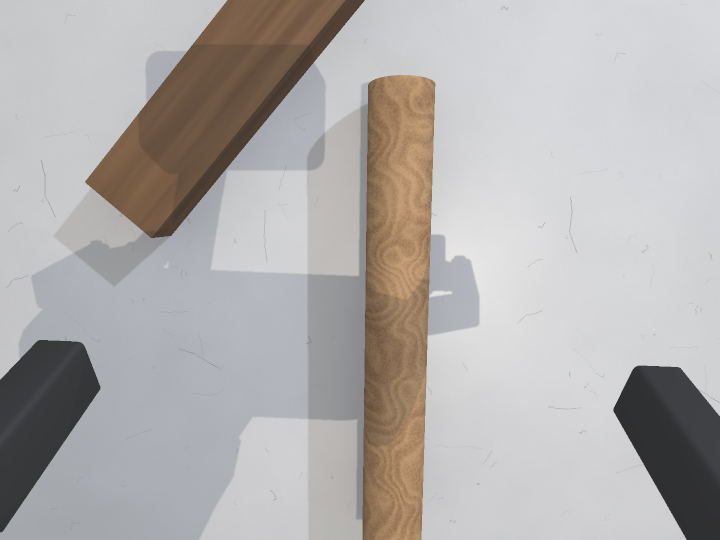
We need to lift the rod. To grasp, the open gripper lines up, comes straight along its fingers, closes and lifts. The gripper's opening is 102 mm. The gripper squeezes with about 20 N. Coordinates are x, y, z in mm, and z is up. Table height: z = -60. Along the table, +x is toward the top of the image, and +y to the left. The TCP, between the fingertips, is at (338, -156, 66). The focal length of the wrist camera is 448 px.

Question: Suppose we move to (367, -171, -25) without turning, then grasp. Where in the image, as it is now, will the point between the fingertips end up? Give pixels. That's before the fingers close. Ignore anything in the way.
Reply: (399, 221)

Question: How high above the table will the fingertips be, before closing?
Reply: 35 mm

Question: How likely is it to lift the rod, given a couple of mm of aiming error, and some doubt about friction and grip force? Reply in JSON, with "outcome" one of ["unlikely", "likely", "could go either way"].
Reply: {"outcome": "unlikely"}

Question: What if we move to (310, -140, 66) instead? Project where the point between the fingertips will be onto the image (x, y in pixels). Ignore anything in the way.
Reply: (276, 513)

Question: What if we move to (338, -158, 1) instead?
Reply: (365, 307)
